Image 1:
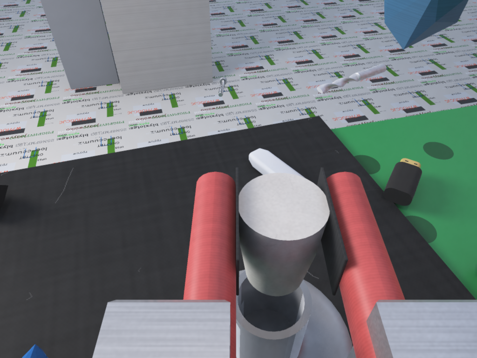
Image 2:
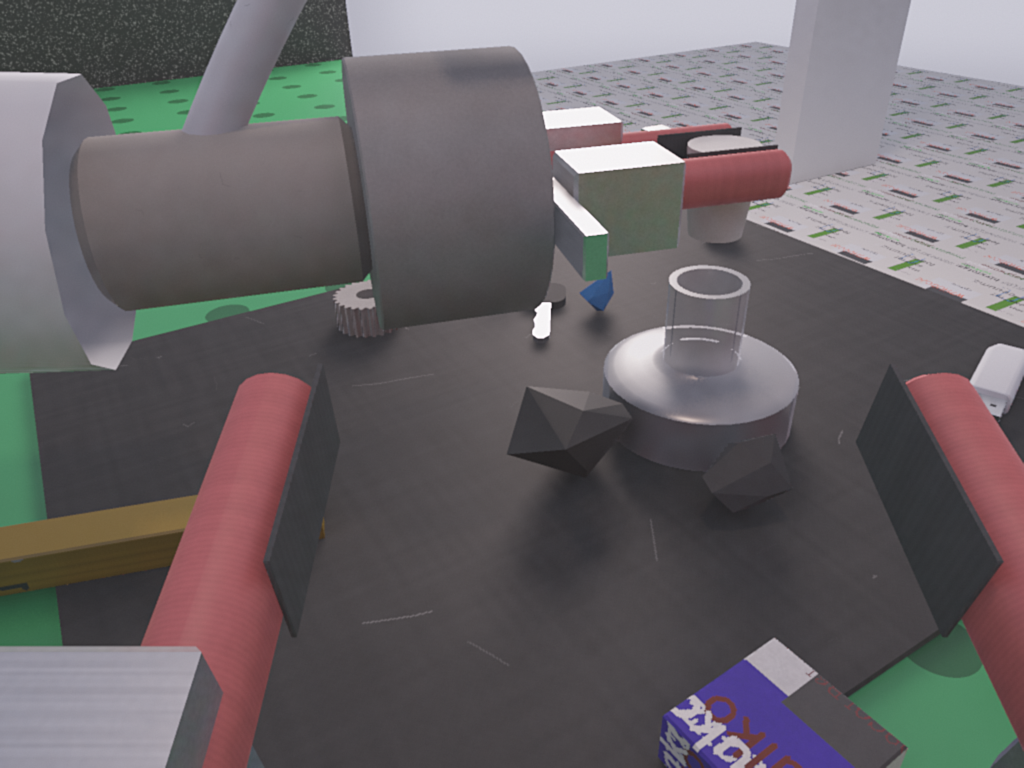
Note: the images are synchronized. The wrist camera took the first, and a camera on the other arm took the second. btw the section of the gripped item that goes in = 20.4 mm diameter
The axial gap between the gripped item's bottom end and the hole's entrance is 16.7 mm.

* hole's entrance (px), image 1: (270, 298)
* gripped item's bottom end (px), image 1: (274, 269)
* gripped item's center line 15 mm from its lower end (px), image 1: (278, 237)
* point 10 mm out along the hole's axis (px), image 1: (273, 281)
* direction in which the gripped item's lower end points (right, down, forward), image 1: [0.00, 0.73, 0.68]
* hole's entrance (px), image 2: (709, 281)
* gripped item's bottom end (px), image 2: (714, 233)
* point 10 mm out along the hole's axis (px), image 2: (712, 253)
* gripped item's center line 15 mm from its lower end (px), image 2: (719, 186)
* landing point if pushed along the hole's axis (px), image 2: (709, 281)
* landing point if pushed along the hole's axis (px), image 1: (270, 298)
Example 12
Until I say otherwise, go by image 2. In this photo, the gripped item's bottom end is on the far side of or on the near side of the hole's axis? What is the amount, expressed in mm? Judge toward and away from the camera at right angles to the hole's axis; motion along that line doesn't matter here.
0.0 mm
